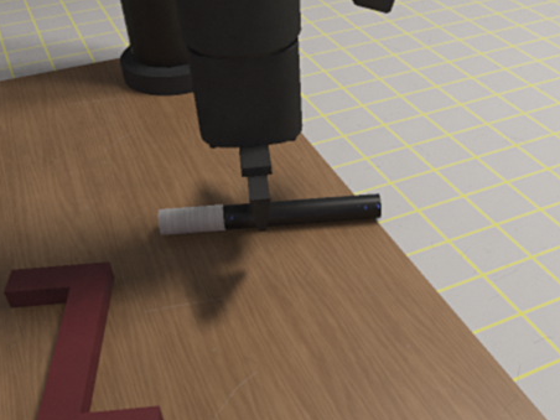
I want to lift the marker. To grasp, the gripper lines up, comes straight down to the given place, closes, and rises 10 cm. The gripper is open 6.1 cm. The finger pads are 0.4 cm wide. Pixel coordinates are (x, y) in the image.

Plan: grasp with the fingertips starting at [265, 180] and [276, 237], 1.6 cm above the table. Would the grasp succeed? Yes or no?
No
